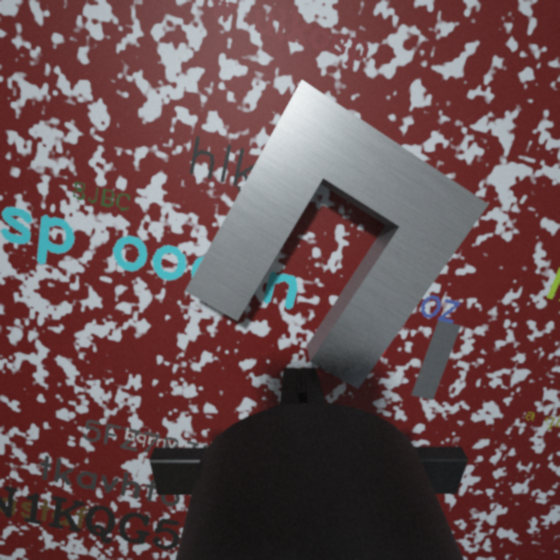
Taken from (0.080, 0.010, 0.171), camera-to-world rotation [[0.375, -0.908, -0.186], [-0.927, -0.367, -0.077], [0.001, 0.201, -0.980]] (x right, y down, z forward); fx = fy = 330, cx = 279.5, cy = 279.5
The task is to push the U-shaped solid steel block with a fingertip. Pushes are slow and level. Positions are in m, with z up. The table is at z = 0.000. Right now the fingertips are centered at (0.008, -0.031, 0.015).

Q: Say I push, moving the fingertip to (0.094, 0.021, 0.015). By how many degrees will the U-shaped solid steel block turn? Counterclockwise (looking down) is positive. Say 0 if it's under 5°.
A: -28

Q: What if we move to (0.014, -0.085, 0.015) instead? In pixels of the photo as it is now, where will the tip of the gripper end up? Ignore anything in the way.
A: (400, 401)
